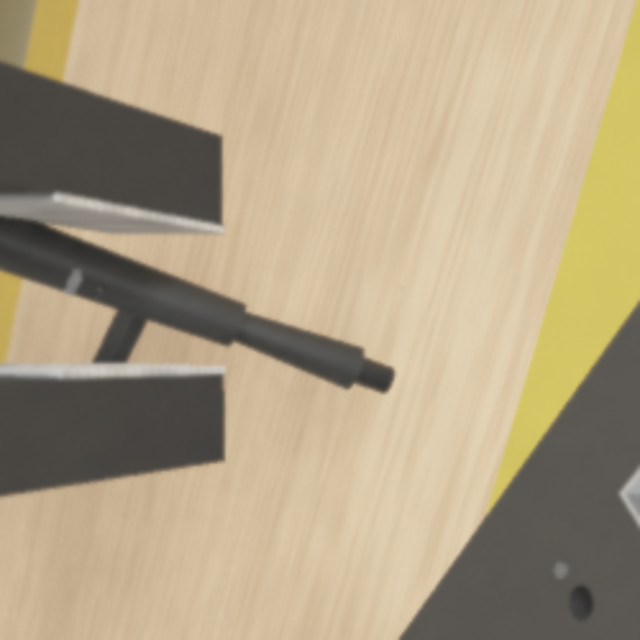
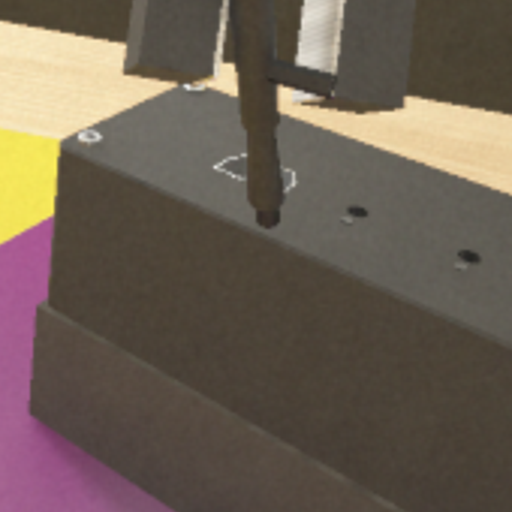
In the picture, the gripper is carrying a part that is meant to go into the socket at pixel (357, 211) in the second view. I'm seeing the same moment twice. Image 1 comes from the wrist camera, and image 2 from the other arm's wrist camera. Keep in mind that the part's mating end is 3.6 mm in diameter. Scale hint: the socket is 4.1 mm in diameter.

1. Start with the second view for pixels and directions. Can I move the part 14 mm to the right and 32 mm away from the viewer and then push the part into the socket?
No. Tilt the part's rear end 9.0° to the right and 15.5° away from the viewer, pivoting on its tip. Then make that move, and push it straight in.
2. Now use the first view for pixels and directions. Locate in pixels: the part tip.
(388, 381)
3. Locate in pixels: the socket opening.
(581, 602)
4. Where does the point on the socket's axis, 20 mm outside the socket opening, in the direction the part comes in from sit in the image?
(437, 620)
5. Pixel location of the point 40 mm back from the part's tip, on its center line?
(20, 246)
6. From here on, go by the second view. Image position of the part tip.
(268, 220)
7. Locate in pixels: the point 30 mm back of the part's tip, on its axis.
(255, 57)
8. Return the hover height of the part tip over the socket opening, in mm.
12 mm
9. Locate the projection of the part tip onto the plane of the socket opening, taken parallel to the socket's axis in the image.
(256, 290)
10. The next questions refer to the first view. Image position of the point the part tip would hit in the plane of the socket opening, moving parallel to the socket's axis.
(469, 390)
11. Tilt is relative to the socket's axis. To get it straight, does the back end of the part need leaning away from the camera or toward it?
Toward the camera
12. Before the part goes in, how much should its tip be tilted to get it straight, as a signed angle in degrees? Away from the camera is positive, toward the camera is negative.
+10.0°
